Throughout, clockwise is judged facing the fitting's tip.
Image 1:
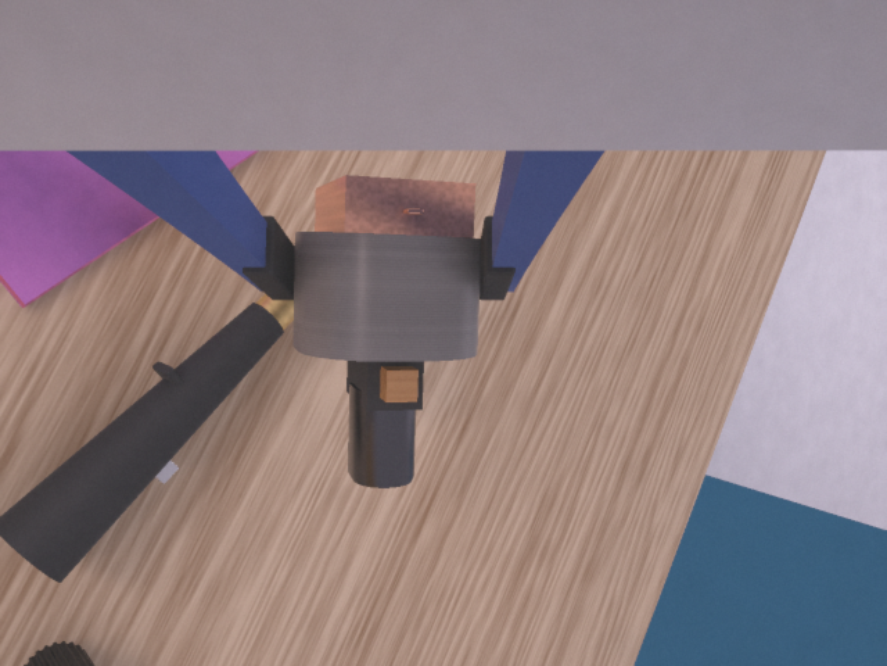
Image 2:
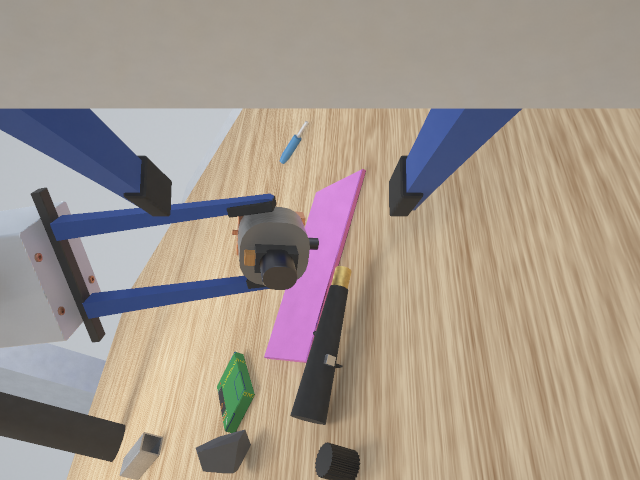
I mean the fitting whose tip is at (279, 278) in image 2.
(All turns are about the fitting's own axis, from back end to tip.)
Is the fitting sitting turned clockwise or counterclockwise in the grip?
Clockwise
